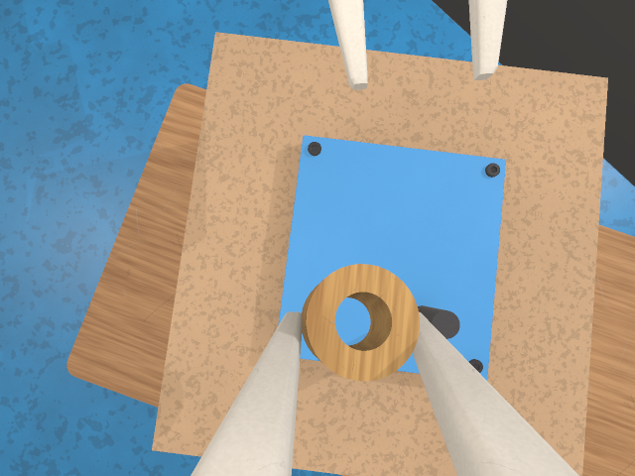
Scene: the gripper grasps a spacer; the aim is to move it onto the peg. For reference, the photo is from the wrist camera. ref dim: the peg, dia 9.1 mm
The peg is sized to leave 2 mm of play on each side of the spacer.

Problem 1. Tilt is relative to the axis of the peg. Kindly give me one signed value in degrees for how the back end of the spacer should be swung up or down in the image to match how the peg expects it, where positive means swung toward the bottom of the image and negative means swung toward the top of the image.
+5°

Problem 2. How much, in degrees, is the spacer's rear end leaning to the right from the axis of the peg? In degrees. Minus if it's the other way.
+6

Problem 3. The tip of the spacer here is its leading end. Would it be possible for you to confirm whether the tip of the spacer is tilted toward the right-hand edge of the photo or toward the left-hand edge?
It is tilted toward the left-hand edge.

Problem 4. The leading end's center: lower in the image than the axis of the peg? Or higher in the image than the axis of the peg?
Higher

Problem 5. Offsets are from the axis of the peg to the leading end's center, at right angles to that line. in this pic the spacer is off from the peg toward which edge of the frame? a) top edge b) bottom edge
a

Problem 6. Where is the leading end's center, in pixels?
(347, 321)

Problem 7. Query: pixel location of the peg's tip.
(445, 324)

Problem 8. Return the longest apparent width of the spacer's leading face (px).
95

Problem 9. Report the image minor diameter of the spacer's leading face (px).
92

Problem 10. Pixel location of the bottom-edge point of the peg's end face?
(446, 338)

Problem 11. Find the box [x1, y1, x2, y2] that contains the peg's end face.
[431, 310, 459, 338]

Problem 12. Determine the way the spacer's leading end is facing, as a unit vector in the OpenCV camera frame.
[-0.10, 0.18, 0.98]

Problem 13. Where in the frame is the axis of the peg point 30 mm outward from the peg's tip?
(484, 337)

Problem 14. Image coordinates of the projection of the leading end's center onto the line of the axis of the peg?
(465, 330)

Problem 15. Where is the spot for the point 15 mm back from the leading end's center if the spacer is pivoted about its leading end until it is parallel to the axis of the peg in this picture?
(351, 327)

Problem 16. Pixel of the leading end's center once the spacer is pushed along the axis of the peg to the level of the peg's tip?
(343, 316)
